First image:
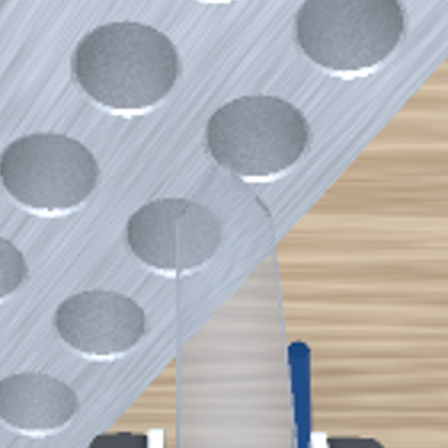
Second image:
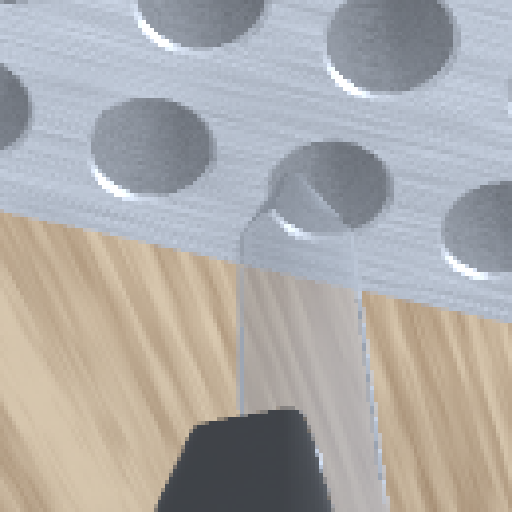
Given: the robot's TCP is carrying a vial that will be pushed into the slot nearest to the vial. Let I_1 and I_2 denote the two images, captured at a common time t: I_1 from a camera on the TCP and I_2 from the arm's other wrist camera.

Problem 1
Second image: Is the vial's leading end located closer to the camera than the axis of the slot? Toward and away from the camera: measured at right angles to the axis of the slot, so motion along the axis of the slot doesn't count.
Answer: Yes
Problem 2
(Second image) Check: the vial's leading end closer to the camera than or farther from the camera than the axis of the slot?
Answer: Closer
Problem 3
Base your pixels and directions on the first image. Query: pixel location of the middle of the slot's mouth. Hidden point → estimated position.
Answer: (257, 140)
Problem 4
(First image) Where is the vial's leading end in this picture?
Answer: (222, 172)
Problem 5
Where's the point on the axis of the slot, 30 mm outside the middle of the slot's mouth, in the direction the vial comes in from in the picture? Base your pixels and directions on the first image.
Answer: (271, 288)
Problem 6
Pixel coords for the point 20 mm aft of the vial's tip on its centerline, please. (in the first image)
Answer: (227, 269)
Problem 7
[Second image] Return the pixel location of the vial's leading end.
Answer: (291, 183)
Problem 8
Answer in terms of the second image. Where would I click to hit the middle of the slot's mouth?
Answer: (329, 192)
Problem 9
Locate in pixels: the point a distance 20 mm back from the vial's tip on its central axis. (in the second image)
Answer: (300, 304)
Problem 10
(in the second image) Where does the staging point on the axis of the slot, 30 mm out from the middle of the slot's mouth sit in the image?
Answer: (349, 381)
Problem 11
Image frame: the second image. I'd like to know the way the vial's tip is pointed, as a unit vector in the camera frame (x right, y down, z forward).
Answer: [0.02, -0.49, 0.87]
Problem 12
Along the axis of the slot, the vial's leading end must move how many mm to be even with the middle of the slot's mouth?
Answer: 3.1 mm
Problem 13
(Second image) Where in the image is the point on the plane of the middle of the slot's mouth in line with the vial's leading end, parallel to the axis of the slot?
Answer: (290, 167)
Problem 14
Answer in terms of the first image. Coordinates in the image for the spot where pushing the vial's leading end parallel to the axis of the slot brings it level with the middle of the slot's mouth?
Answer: (221, 158)
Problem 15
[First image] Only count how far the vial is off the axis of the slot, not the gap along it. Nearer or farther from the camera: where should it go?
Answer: nearer
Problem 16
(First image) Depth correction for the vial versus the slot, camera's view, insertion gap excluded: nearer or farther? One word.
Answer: nearer
